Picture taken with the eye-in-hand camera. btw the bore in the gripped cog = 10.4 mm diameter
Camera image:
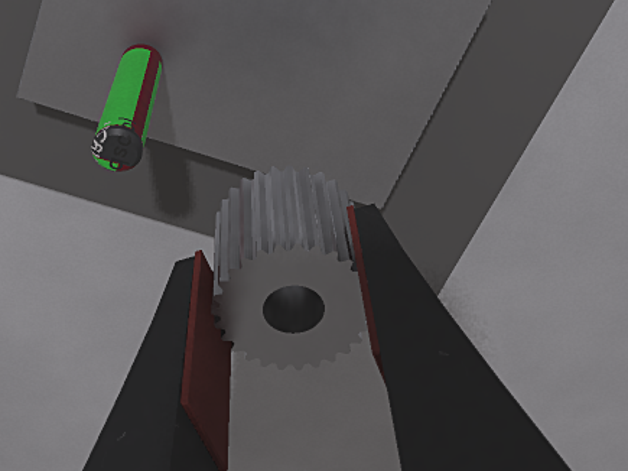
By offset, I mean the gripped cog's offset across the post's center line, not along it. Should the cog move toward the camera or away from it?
toward

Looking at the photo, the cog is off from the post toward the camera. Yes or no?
No

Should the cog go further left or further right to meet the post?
left

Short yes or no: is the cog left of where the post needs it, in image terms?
No

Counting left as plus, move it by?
34.3 mm
